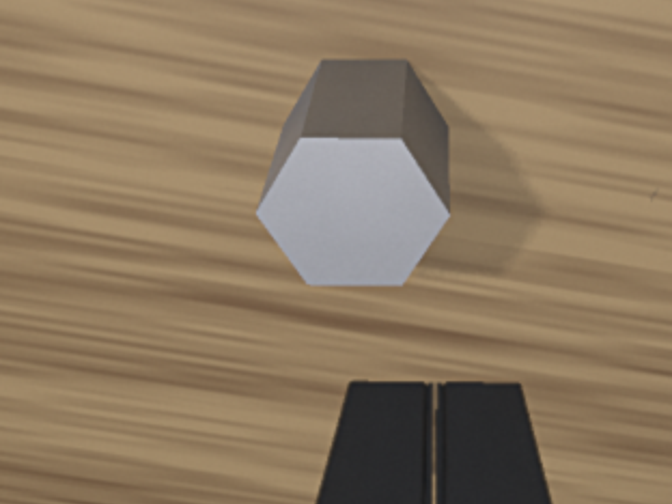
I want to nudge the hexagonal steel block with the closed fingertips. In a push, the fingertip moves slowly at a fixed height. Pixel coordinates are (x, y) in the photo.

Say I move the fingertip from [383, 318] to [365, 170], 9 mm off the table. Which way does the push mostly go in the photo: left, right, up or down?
up

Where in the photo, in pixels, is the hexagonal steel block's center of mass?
[359, 166]

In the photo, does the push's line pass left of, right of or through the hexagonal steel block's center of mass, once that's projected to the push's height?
Through it

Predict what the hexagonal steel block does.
It slides along with almost no turn.
